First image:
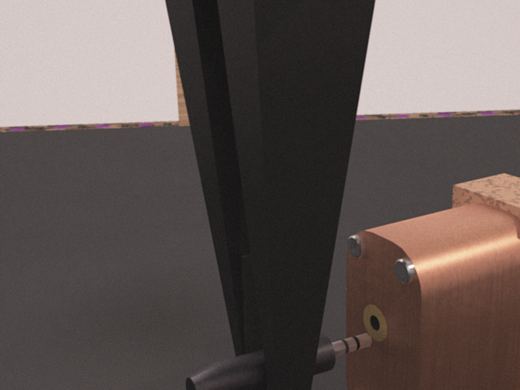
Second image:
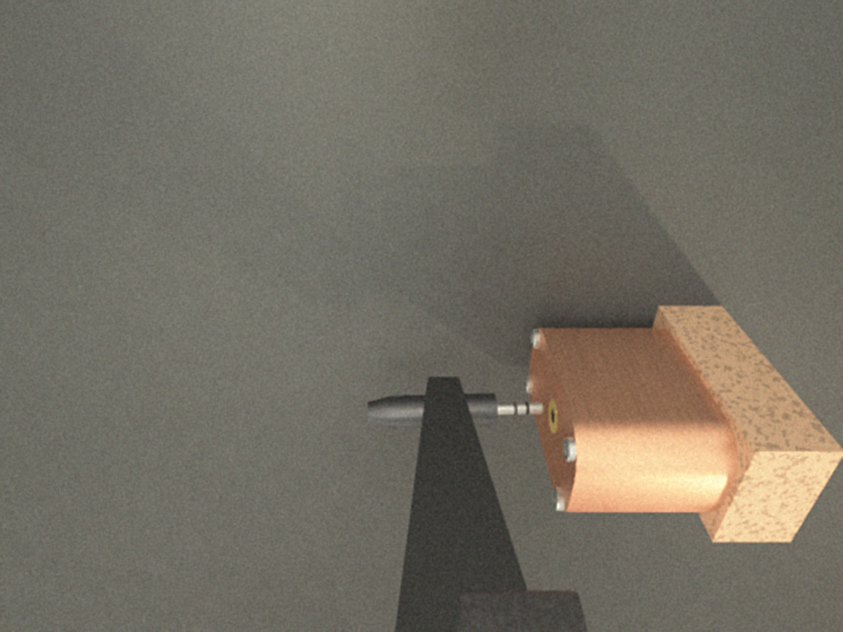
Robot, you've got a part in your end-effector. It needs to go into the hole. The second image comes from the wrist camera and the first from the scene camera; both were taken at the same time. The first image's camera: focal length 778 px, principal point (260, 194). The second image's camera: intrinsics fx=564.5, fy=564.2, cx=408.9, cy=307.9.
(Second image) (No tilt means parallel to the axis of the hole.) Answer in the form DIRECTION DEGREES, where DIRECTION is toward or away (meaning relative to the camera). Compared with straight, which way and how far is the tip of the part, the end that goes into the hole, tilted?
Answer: away 2
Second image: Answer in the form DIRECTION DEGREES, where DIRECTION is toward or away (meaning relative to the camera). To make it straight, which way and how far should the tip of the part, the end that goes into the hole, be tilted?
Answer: toward 2
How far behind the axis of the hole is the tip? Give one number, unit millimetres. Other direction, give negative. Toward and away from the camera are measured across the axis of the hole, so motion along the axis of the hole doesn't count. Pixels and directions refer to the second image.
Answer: 3.1
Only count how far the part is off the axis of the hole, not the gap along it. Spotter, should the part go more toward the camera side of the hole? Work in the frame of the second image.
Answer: Yes
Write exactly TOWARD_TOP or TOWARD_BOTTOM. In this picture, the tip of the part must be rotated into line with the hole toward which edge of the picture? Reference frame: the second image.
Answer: TOWARD_BOTTOM
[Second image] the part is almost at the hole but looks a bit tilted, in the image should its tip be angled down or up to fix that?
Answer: its tip should be angled down.
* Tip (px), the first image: (368, 339)
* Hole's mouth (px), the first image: (374, 322)
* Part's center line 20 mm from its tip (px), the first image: (304, 357)
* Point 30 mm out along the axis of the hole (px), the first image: (276, 354)
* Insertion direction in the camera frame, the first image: [0.87, -0.18, 0.47]
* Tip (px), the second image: (542, 407)
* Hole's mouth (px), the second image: (552, 416)
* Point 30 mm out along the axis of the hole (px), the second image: (448, 415)
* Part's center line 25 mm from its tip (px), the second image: (457, 410)
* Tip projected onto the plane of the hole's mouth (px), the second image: (549, 407)
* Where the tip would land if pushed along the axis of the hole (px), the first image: (375, 337)
